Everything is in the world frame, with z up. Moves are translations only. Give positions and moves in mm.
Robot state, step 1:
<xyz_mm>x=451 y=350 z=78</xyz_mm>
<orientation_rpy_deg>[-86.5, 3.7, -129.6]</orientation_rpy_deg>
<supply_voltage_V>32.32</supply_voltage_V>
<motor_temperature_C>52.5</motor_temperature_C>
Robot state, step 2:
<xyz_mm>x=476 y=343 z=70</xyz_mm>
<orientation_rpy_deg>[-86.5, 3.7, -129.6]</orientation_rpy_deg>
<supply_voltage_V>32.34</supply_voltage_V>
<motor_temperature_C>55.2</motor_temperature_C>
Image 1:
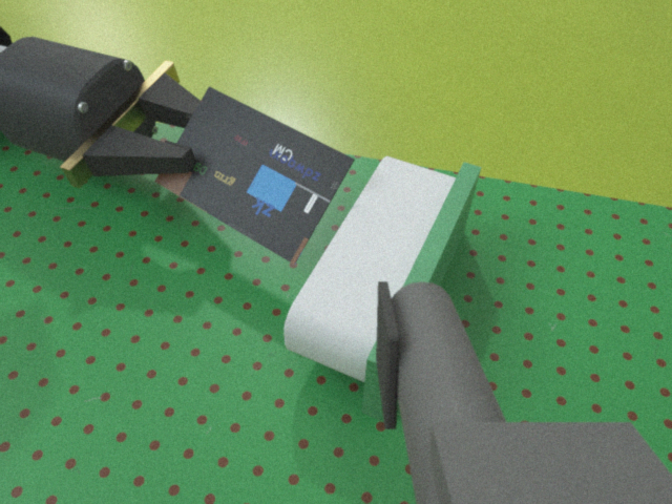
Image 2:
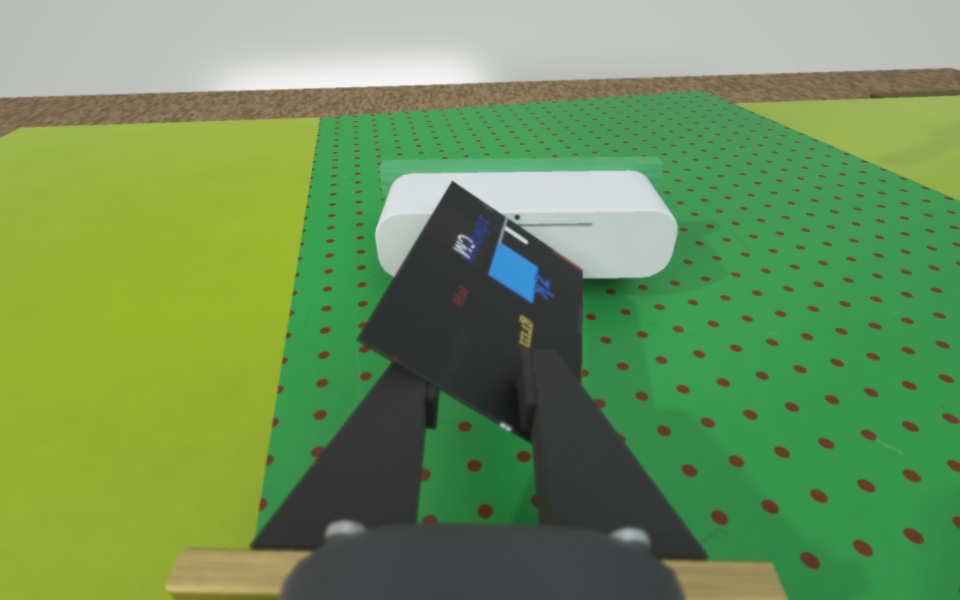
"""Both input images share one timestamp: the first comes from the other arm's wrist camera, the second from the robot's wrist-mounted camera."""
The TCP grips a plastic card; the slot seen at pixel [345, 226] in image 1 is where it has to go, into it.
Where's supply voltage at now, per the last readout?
32.34 V
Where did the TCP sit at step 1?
x=451 y=350 z=78
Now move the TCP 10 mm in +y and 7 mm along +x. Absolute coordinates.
x=483 y=353 z=70
